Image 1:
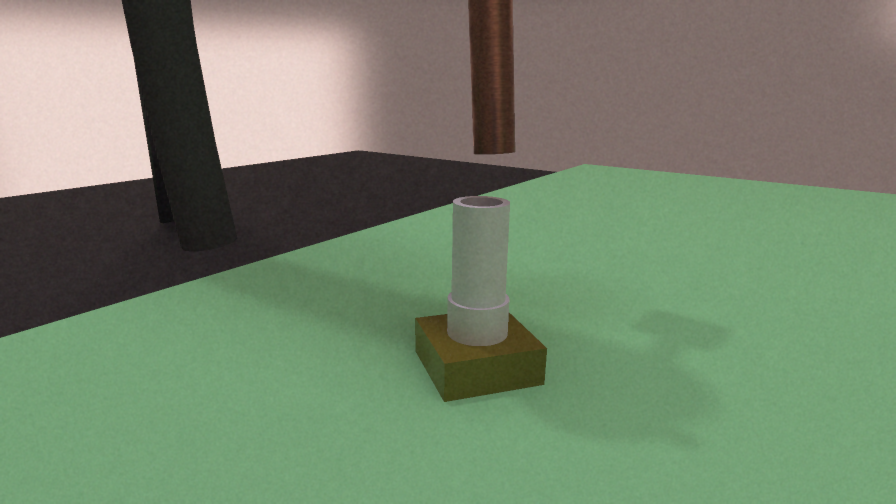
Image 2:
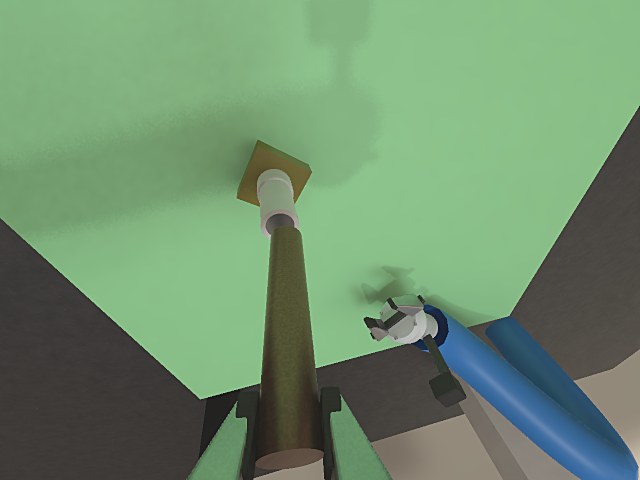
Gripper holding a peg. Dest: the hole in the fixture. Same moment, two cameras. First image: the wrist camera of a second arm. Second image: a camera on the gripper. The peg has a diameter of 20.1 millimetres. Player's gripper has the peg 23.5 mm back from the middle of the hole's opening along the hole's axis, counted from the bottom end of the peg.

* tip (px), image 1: [494, 152]
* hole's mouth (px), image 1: [481, 201]
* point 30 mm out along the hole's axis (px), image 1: [483, 139]
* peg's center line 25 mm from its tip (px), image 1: [492, 98]
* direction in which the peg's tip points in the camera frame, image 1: [0.05, 0.97, 0.25]
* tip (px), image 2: [286, 238]
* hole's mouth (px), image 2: [280, 225]
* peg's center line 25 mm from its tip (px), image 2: [286, 264]
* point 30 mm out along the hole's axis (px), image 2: [284, 251]
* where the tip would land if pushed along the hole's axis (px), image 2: [283, 219]
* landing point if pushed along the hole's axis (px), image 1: [492, 200]
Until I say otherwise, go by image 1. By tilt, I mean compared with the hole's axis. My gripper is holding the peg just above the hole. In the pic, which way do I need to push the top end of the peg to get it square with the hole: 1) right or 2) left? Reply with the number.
1
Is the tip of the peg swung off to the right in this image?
Yes.
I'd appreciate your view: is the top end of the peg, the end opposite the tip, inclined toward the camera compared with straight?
No
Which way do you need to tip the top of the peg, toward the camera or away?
toward
